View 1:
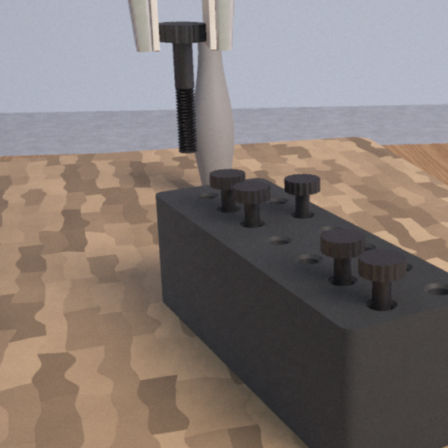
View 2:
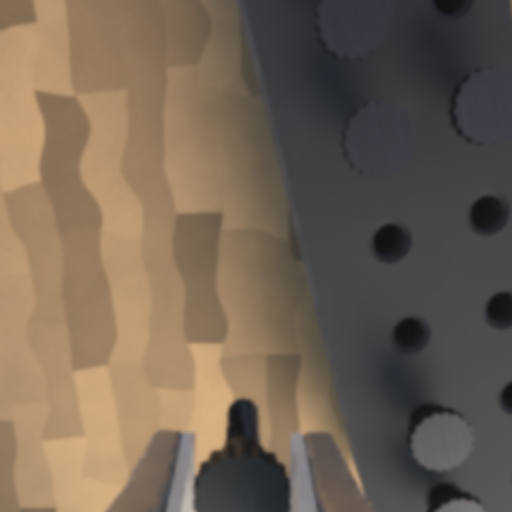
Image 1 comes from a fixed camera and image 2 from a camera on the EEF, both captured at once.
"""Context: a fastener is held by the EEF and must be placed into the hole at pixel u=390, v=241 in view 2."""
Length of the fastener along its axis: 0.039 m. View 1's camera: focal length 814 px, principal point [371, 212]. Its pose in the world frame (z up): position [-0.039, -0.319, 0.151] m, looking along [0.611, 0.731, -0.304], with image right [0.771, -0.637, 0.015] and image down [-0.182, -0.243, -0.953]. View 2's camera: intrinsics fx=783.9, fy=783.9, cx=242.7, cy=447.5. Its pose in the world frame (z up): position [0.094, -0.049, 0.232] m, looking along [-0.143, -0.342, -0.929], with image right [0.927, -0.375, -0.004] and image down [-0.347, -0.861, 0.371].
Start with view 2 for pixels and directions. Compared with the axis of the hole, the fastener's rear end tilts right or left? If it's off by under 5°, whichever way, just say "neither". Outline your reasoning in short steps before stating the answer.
Tip at [243, 412]
30 mm back along its center line: [242, 476]
If it were straight, that would be at [242, 476]
The difference has a component of 0.0 px left
At about 6.5 px/mm, that's 0.0 / 6.5 = 0.0 mm
Its rear end leans asin(0.0 / 30) = 0° that way
=> neither
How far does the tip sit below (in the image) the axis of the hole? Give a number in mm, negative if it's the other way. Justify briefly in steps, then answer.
Tip at [243, 412], hole at [390, 241]
Gap along the axis ≈ 41.4 mm
Pushed straight in, it lands at [243, 355]
Its miss has a component of 114.2 px down in the image
Scale that way ≈ 4.31 px/mm
Offset = 114.2 / 4.31 = 26.5 mm
=> 26.5
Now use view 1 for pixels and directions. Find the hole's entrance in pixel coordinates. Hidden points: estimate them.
[278, 240]
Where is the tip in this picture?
[188, 151]
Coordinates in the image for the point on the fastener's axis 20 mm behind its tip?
[184, 87]
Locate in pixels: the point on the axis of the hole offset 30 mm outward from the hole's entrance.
[277, 160]
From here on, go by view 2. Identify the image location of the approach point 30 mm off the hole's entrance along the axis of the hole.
[417, 261]
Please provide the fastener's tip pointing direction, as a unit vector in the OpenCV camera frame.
[0.00, -0.37, 0.93]
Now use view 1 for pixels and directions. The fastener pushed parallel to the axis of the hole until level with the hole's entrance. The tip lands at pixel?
[194, 275]
